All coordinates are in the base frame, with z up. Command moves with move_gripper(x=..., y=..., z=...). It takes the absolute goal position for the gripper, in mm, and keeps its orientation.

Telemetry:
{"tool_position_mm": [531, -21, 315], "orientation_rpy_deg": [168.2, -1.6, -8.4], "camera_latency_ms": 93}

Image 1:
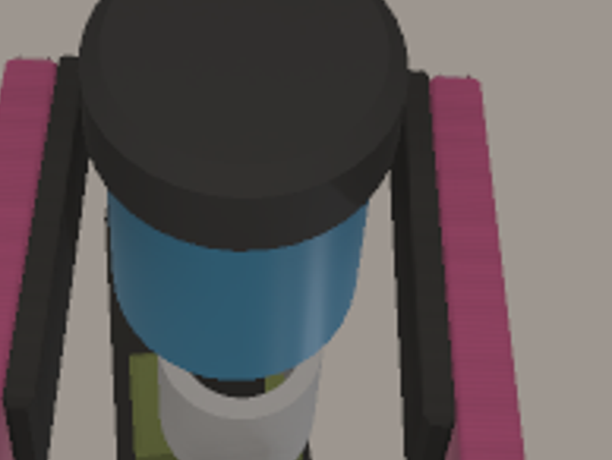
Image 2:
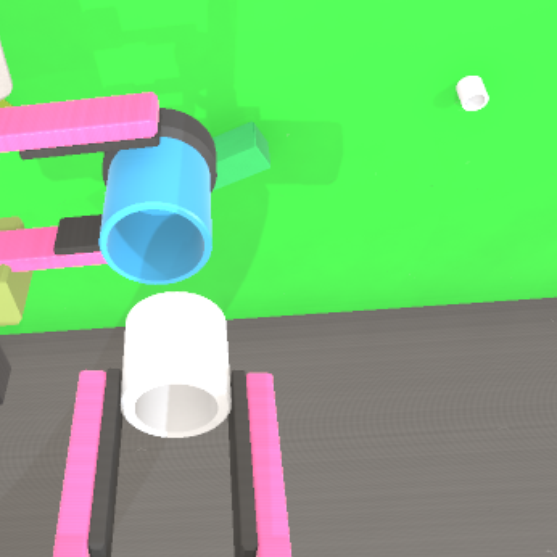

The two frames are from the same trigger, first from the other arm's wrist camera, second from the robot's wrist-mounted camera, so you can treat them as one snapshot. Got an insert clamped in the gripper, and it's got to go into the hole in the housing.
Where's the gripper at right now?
[531, -21, 315]
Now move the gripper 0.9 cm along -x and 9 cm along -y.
move_gripper(x=522, y=-111, z=315)
